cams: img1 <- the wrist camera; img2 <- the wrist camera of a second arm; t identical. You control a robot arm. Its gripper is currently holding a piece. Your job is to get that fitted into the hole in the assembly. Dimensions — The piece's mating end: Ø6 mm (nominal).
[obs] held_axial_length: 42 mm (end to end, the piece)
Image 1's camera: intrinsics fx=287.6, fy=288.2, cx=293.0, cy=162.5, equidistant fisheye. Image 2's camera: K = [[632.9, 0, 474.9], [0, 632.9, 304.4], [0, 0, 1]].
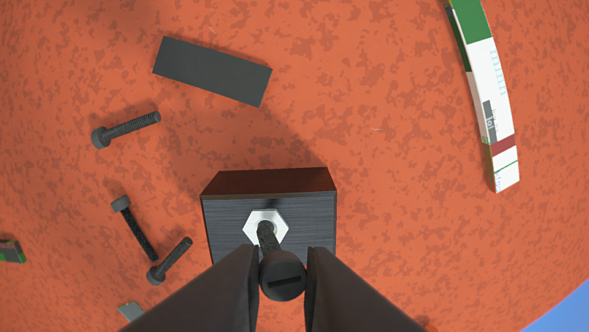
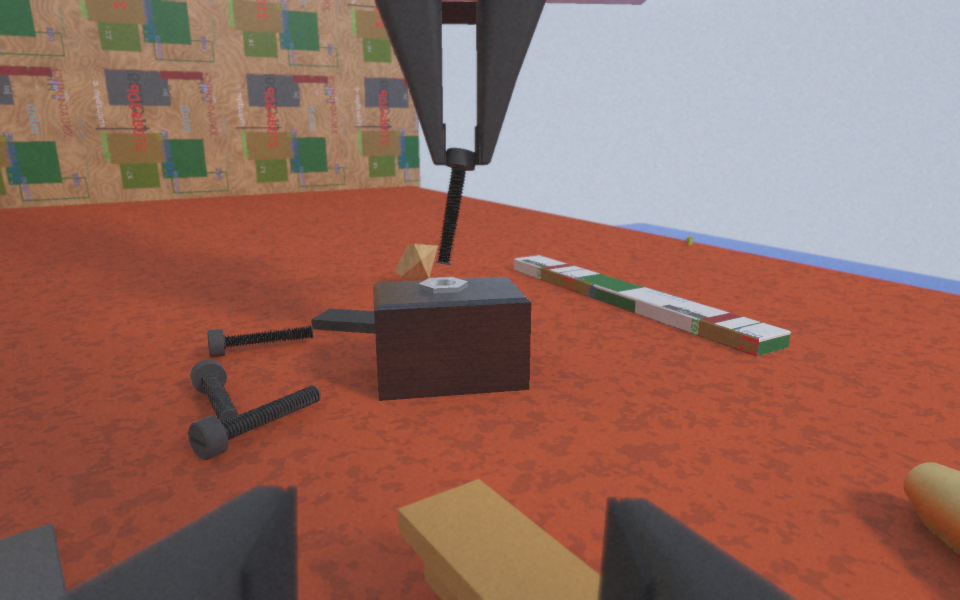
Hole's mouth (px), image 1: (265, 229)
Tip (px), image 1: (264, 231)
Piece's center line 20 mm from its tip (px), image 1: (271, 250)
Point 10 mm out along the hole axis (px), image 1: (263, 242)
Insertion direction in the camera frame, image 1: [-0.01, -0.27, 0.96]
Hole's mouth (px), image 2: (443, 282)
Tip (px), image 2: (443, 264)
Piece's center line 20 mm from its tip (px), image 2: (452, 210)
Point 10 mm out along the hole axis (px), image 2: (442, 255)
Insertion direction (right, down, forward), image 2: [0.00, 0.96, 0.28]
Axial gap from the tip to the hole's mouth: 6 mm
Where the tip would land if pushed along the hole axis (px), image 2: (443, 280)
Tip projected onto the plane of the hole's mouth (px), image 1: (265, 223)
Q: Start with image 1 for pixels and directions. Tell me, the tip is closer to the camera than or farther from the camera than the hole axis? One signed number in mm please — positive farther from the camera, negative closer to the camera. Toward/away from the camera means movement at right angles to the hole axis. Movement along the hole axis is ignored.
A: -2
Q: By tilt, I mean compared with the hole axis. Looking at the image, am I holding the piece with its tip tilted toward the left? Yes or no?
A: Yes
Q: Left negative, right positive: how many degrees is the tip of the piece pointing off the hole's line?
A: -9°
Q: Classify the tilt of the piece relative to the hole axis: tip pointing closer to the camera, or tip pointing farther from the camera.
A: Farther
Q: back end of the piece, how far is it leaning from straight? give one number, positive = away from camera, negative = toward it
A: -15°
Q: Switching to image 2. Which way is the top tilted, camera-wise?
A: Away from the camera.
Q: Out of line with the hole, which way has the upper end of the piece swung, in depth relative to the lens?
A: Away from the lens
